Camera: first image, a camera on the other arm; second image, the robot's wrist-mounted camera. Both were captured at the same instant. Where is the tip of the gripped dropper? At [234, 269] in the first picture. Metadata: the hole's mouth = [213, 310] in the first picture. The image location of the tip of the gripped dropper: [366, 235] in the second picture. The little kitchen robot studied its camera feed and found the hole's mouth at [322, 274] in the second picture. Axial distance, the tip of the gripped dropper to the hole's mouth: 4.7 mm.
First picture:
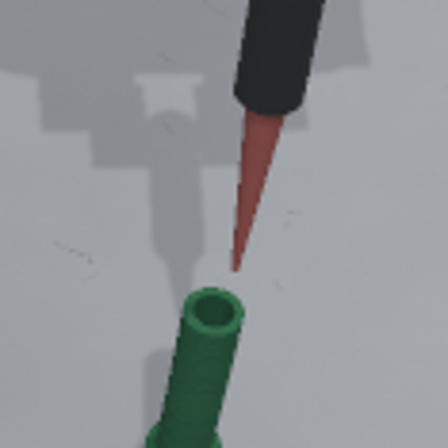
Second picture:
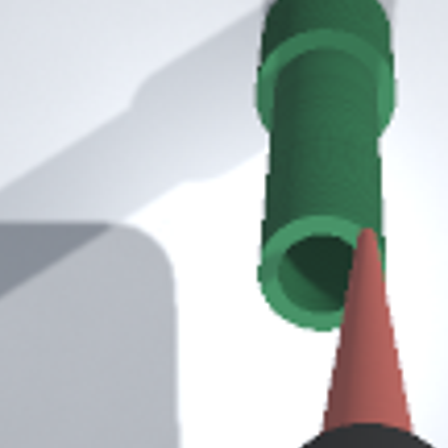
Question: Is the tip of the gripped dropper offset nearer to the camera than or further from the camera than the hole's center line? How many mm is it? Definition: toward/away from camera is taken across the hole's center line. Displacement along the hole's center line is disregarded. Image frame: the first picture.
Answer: further, 6.7 mm
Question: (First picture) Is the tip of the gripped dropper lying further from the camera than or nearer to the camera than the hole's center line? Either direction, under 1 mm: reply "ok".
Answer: further
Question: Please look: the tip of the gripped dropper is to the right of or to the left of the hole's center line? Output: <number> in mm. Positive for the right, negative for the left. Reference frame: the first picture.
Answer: +2.0
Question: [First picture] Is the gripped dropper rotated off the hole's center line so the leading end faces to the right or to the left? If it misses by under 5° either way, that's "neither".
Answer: neither
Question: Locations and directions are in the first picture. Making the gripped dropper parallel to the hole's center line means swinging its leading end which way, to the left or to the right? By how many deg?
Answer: left, 1°
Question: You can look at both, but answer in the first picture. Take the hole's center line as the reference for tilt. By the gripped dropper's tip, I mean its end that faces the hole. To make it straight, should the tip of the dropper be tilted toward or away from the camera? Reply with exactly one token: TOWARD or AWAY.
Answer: AWAY
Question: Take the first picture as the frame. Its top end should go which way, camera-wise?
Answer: Toward the camera.
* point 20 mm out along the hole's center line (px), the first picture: [230, 237]
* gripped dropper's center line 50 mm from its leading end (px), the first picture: [275, 57]
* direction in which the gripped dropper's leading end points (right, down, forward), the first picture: [0.00, 0.63, 0.78]
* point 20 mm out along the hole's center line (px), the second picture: [319, 392]
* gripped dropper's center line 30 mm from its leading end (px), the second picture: [366, 409]
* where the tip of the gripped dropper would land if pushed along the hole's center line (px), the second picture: [366, 212]
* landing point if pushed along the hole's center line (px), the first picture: [231, 285]
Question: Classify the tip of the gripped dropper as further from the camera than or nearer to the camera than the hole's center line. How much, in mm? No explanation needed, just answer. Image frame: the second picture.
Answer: nearer, 5.8 mm
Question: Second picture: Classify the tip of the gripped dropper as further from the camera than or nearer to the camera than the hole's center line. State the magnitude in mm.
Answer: nearer, 5.8 mm
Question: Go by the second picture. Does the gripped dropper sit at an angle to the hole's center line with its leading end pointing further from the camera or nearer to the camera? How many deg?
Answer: further, 2°
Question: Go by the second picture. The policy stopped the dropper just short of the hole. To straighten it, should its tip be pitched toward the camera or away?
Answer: Its tip should be pitched toward the camera.
